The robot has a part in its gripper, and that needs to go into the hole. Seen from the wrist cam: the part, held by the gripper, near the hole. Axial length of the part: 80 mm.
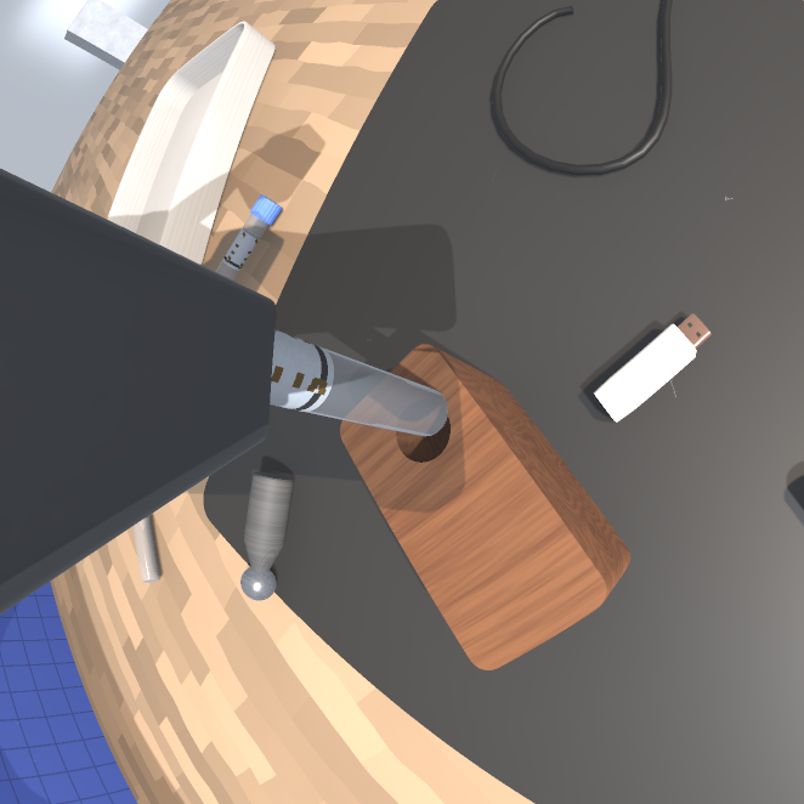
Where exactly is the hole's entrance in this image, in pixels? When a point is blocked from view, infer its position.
(422, 430)
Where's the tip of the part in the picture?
(428, 413)
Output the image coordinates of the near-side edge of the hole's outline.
(449, 437)
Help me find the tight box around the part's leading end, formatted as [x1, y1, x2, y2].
[410, 391, 447, 434]
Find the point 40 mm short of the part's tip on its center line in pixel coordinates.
(306, 377)
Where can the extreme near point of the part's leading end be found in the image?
(447, 417)
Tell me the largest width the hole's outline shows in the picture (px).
63 px
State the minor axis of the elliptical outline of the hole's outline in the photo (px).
54 px
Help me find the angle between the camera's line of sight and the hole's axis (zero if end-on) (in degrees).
32 deg
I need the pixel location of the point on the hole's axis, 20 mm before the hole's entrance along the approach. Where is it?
(370, 419)
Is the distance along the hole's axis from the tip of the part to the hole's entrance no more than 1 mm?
Yes
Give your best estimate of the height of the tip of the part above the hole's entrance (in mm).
0 mm
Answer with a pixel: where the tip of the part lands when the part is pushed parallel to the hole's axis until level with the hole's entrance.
(429, 413)
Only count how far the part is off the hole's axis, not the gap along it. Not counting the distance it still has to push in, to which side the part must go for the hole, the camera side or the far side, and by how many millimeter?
To the far side, 1 mm.
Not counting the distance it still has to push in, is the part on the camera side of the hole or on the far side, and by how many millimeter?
On the camera side, 1 mm.
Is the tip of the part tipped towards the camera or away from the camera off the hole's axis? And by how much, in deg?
0 deg
